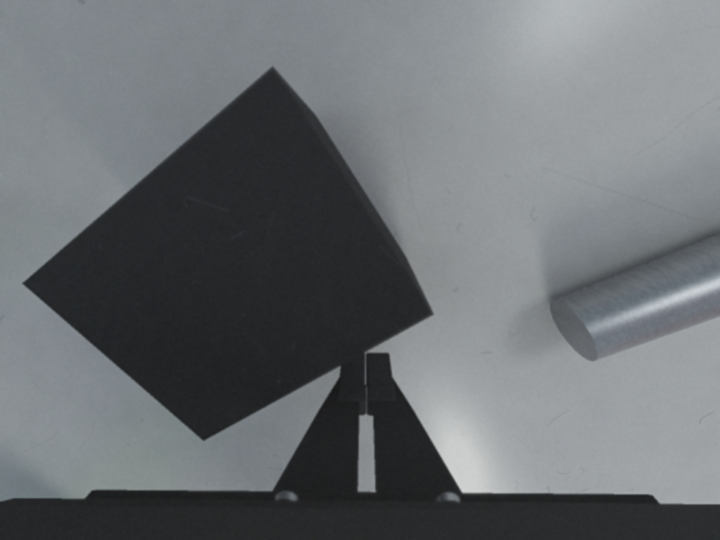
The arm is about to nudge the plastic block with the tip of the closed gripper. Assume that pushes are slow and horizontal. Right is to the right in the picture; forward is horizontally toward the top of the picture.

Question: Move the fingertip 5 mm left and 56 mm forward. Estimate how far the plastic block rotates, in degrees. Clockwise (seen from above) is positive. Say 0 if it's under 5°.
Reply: -27

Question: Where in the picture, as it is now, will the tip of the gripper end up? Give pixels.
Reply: [354, 237]
